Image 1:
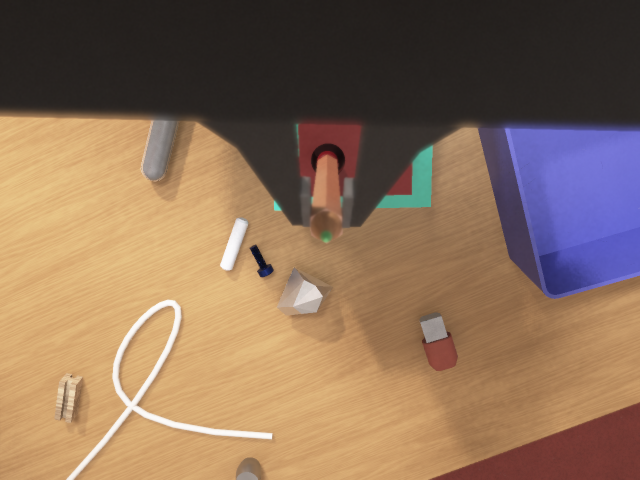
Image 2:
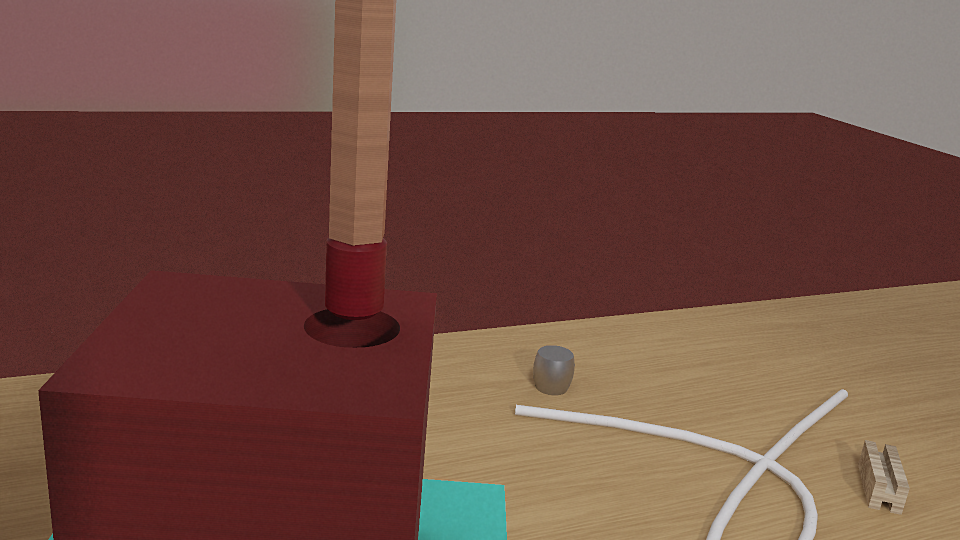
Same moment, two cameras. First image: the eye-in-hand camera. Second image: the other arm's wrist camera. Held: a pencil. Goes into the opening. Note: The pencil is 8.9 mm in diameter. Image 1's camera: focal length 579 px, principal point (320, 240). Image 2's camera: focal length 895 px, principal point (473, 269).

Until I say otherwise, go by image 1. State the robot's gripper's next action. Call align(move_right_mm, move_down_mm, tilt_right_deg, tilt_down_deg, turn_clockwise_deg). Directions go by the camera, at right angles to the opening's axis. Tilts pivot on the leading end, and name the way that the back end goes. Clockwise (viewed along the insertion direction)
align(0.2, 0.2, 0, 0, 0)
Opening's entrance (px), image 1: (328, 160)
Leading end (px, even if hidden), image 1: (327, 161)
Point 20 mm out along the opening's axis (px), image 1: (327, 167)
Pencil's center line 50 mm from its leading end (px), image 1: (327, 182)
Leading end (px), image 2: (354, 310)
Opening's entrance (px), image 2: (352, 326)
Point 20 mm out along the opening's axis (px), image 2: (357, 203)
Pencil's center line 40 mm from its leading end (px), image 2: (364, 45)
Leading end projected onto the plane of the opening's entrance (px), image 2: (353, 326)
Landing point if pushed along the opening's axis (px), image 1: (327, 160)
